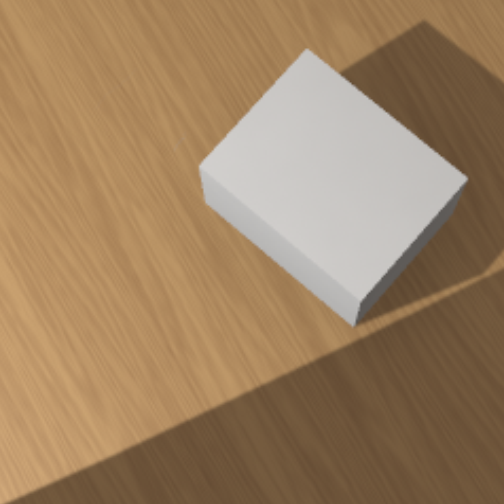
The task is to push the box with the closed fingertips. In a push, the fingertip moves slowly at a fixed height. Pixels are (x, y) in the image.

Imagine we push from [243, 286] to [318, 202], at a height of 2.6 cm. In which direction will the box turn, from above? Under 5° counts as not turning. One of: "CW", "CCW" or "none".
none
